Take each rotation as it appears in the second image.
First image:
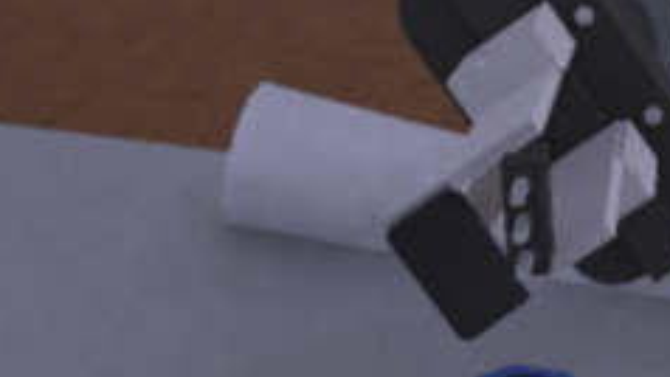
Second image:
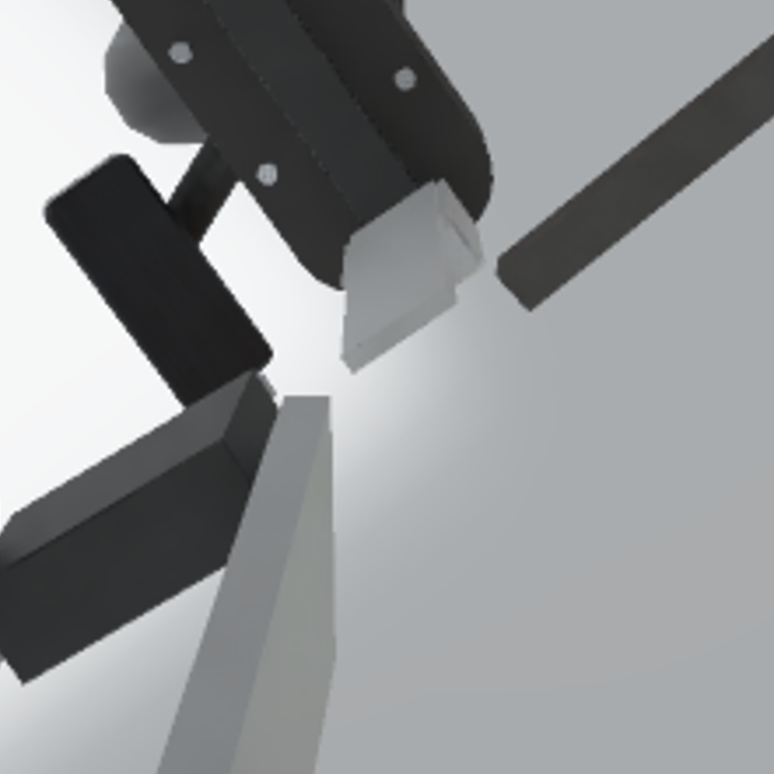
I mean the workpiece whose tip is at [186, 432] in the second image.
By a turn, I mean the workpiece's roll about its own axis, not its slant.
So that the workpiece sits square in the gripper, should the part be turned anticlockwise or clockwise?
clockwise
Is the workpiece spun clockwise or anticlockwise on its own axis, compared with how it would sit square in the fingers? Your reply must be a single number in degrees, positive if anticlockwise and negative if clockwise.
32
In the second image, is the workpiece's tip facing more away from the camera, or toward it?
away
